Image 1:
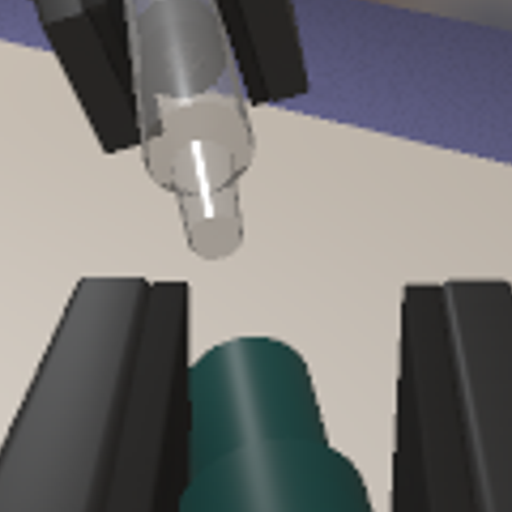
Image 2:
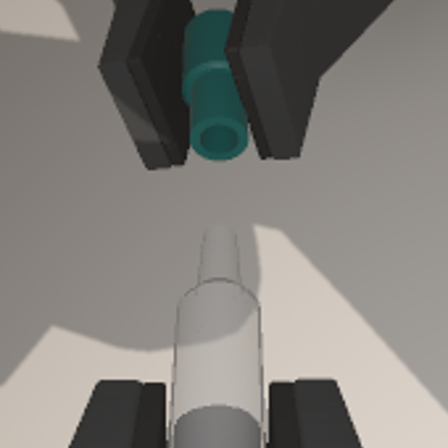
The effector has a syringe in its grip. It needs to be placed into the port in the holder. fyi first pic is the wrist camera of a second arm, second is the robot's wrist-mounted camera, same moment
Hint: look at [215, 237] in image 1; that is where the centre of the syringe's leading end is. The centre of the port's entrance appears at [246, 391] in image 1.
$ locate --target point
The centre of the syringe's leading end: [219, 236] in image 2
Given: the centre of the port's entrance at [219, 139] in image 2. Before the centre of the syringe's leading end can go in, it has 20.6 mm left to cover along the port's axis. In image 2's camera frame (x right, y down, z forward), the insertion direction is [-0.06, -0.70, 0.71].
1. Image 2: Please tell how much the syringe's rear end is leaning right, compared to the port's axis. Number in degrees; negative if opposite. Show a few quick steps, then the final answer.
Tip at [219, 236]
20 mm back along its center line: [218, 350]
If it were straight, that would be at [221, 359]
The difference has a component of 2.7 px left
At about 8.33 px/mm, that's 2.7 / 8.33 = 0.3 mm
Its rear end leans asin(0.3 / 20) = 1° that way, so its tip points right
Final answer: -1
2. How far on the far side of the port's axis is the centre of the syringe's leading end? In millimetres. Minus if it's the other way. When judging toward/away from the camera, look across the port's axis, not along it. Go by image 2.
0.0
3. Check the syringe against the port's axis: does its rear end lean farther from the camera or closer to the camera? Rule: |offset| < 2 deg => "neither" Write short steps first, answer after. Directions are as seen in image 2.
If it were straight, the syringe would be seen about 48° from end-on
It's seen about 43° from end-on
Its rear end leans 48 - 43 = 5° closer to the camera, so its tip points farther from the camera
Final answer: Closer
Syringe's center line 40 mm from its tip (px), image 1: [174, 21]
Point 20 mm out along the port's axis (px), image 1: [216, 241]
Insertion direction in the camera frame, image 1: [0.22, 0.36, -0.90]
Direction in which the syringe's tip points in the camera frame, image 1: [0.23, 0.45, -0.86]
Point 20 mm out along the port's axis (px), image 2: [220, 233]
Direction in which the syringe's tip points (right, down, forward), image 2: [-0.05, -0.63, 0.77]
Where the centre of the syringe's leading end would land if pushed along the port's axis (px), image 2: [219, 139]
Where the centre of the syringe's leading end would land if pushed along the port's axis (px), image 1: [246, 391]
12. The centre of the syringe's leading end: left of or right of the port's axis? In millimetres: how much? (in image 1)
0.0 mm
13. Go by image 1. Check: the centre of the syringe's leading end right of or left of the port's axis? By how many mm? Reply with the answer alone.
0.0 mm
